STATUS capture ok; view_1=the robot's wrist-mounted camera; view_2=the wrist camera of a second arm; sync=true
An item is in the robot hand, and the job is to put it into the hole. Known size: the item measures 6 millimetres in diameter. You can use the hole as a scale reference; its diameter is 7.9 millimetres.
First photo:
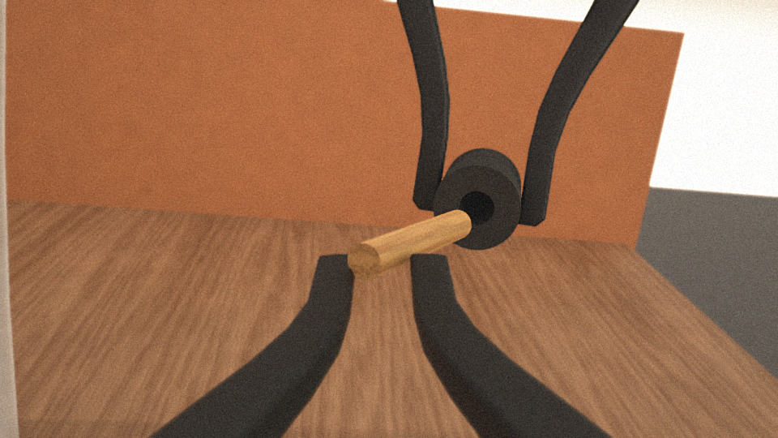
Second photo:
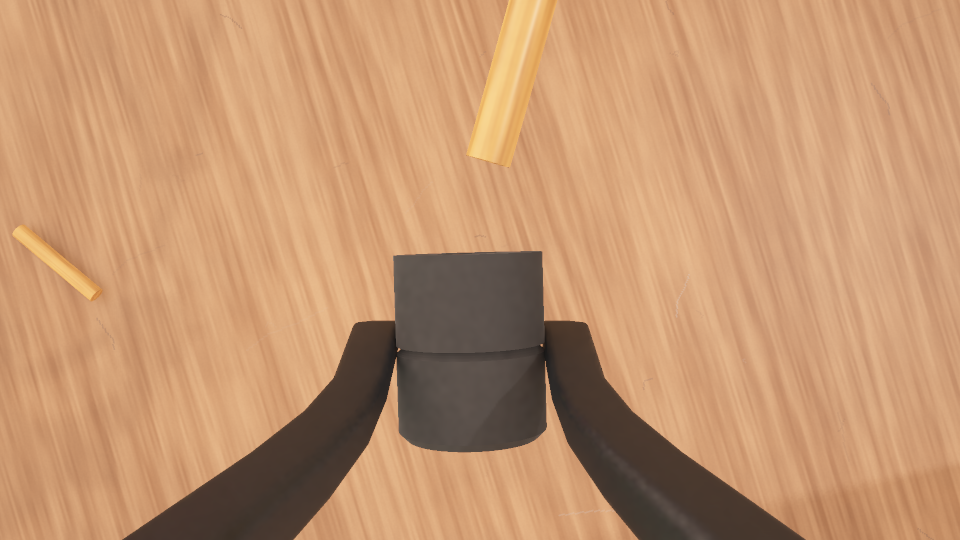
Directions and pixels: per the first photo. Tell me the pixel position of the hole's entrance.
[476, 208]
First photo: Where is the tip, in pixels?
[457, 224]
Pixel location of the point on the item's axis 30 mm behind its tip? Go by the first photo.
[390, 251]
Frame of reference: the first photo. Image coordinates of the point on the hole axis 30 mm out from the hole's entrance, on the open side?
[465, 250]
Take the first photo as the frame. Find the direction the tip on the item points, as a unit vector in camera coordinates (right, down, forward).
[0.46, -0.14, 0.87]
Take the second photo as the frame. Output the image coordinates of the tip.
[488, 161]
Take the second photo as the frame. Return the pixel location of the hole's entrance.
[467, 253]
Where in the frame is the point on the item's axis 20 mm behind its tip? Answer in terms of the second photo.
[530, 10]
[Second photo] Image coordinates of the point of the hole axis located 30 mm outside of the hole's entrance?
[461, 21]
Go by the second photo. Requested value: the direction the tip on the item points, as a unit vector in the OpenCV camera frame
[-0.27, 0.96, 0.10]
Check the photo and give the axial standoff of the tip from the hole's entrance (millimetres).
12.0 mm
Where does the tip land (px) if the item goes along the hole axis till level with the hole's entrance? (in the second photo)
[490, 252]
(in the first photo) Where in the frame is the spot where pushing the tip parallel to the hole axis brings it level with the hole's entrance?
[462, 209]
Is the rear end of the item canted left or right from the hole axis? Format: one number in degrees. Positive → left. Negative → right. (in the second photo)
-17
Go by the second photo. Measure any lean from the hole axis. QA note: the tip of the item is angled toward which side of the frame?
Left
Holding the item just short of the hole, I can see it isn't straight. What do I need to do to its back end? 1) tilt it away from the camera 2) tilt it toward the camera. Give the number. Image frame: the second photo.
1
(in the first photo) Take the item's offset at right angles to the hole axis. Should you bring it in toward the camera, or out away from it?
In toward the camera
